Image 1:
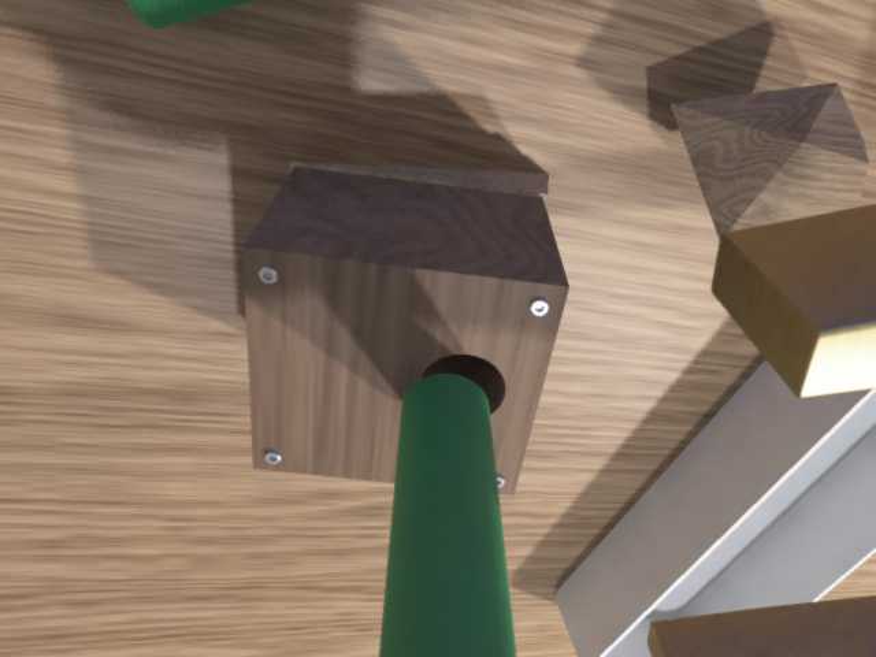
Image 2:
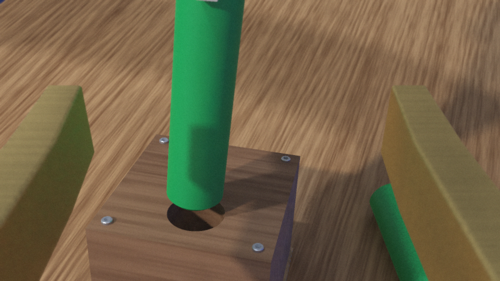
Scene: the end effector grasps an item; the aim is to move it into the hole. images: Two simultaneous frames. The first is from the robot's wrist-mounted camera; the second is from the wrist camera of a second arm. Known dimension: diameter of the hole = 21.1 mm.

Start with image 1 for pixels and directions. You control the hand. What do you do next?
Swing the item's back end 4° away from the viewer, pivoting on its leading end. Move the item 3.8 mm to the right and 1.2 mm toward the viewer. Then push it straight in.
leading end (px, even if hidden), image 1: [445, 405]
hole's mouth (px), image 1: [461, 390]
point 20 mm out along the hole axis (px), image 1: [462, 448]
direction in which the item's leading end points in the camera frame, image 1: [0.00, -0.48, 0.88]
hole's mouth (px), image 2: [196, 213]
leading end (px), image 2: [194, 196]
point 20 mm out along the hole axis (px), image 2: [196, 166]
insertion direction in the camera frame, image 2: [-0.05, 0.87, 0.49]
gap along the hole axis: 4.4 mm
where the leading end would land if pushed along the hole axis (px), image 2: [194, 206]
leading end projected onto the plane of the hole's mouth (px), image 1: [445, 393]
